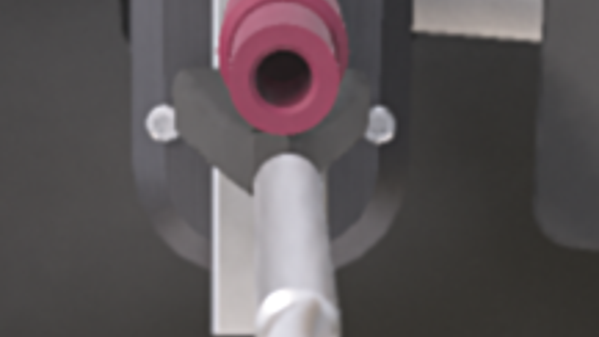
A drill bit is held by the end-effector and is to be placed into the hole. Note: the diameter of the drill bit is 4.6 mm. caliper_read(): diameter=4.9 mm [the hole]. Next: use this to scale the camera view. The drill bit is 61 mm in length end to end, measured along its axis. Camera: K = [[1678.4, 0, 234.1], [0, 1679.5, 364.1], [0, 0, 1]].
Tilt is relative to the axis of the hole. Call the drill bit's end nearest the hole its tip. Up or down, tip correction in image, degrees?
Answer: Down 5°
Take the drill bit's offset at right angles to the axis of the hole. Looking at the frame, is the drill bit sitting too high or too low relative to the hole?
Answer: Too low
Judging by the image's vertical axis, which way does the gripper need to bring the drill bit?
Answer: Up
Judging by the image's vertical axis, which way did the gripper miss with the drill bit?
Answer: Down
